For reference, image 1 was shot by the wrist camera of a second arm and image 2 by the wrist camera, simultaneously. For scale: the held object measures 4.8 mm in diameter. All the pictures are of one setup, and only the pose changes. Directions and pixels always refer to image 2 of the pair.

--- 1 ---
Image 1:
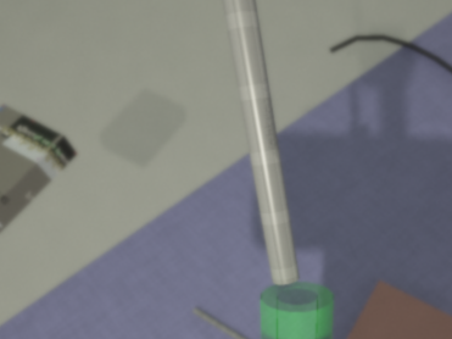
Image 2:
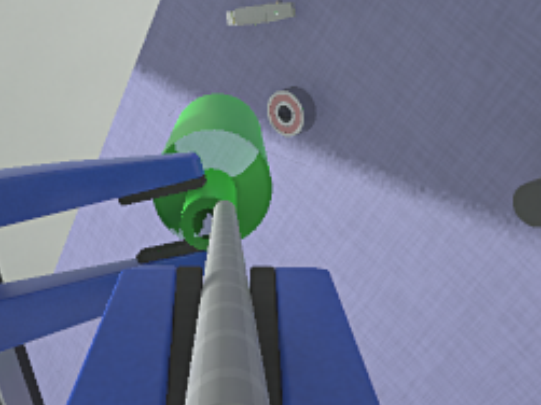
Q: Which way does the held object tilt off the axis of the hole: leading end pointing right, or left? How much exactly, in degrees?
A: left, 1°
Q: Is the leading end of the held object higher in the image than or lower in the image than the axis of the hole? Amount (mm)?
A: higher, 3.0 mm
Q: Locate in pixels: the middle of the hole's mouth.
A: (208, 223)
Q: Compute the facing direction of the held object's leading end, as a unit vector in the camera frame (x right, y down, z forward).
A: [-0.07, 0.03, 1.00]

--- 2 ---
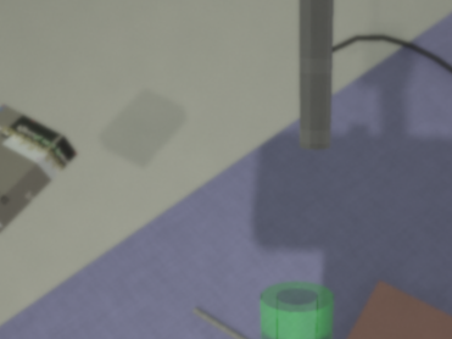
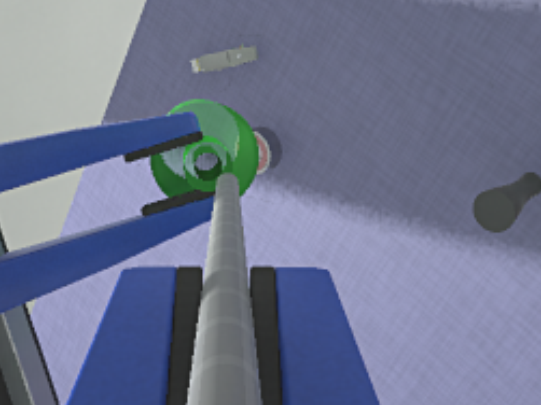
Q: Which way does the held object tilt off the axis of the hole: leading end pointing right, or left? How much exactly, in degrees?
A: right, 3°
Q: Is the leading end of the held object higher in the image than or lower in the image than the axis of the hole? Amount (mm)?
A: lower, 1.6 mm
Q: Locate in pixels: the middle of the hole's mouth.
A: (208, 167)
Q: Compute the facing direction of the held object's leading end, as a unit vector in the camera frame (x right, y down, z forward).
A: [-0.06, -0.03, 1.00]

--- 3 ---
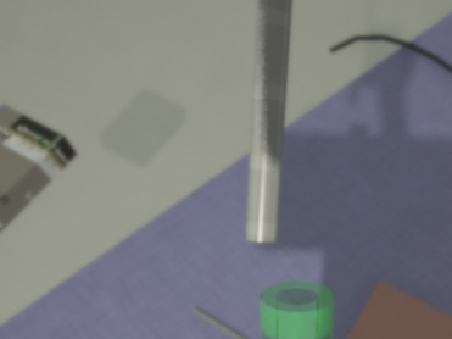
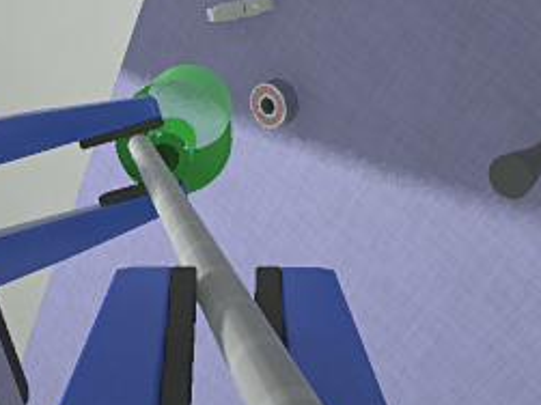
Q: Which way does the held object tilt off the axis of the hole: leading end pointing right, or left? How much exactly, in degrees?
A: left, 11°
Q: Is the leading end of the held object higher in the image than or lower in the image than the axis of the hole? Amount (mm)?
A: higher, 4.5 mm
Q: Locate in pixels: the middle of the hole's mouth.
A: (163, 158)
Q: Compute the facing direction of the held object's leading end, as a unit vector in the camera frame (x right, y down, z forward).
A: [-0.24, -0.12, 0.96]
